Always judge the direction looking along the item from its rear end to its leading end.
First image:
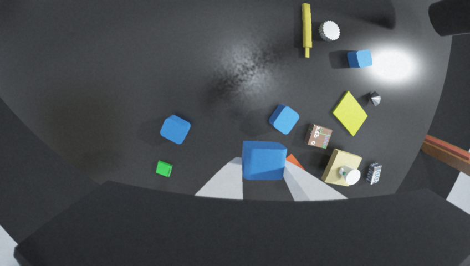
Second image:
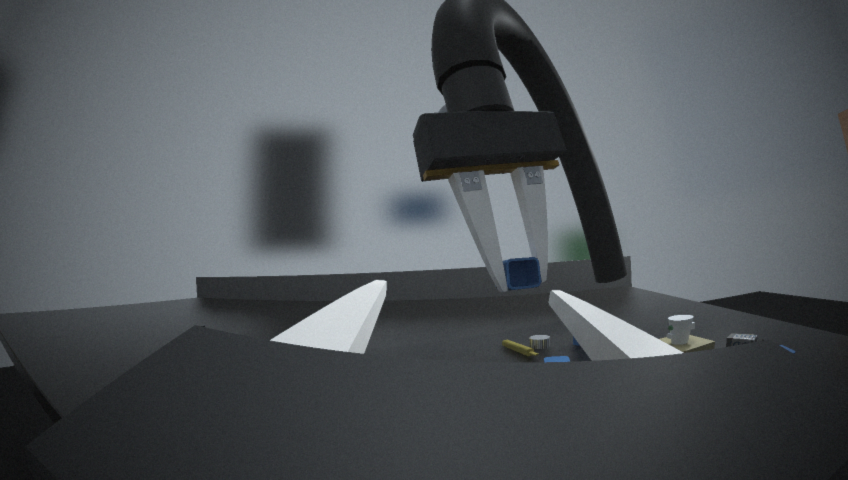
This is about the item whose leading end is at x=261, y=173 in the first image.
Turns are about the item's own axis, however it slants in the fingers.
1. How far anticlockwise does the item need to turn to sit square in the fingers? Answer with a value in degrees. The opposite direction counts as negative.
-7
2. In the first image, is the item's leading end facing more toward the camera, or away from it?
Away
